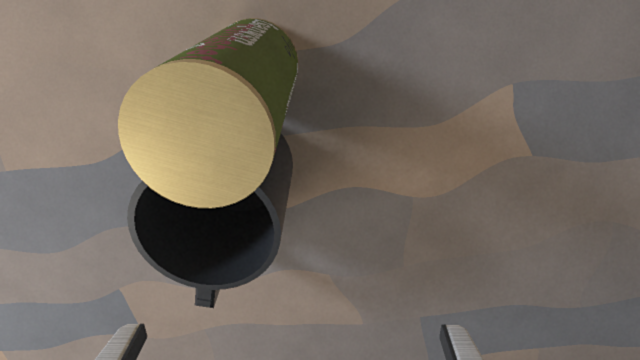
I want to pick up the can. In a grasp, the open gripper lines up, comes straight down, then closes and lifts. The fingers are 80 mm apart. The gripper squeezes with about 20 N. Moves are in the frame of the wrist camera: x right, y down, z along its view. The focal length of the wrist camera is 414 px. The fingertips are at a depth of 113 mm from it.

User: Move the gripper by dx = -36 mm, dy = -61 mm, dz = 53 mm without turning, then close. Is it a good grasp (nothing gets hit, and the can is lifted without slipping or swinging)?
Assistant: Yes

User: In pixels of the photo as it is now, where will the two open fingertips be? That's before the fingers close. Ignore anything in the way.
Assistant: (112, 129) and (310, 128)

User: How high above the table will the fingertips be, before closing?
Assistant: 109 mm

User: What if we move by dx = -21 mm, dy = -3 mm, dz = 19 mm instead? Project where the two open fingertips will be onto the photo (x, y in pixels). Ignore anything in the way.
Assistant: (104, 299) and (355, 299)

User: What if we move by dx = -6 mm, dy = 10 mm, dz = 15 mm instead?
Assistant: (145, 343) and (405, 344)
